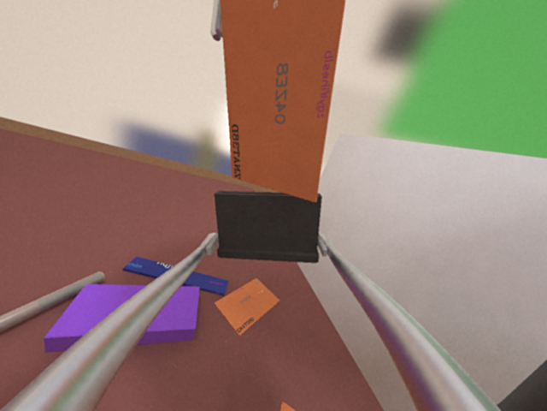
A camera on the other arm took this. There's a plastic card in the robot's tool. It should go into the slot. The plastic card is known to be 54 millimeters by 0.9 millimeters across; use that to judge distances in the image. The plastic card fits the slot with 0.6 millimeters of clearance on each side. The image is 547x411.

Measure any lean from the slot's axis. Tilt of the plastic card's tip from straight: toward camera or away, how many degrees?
Away, 7°
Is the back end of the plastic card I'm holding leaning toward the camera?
Yes.
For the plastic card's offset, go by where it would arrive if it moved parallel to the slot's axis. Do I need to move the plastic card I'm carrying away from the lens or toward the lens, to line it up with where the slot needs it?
I need to move it away from the lens.
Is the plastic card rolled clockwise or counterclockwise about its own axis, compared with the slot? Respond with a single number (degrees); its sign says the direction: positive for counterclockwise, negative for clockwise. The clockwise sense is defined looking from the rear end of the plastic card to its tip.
-33
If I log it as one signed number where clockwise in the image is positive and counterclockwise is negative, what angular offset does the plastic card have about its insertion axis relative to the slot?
33°
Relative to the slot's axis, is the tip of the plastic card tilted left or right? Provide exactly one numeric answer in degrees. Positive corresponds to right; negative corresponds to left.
-1
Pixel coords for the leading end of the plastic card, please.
(267, 188)
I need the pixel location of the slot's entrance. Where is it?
(267, 193)
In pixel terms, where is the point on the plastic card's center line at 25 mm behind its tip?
(268, 135)
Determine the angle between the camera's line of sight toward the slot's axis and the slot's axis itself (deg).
76
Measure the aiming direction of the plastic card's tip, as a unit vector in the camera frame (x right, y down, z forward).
[-0.03, 0.91, 0.42]
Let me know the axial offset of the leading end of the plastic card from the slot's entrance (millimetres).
5.9
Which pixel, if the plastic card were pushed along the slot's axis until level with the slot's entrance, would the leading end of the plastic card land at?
(267, 199)
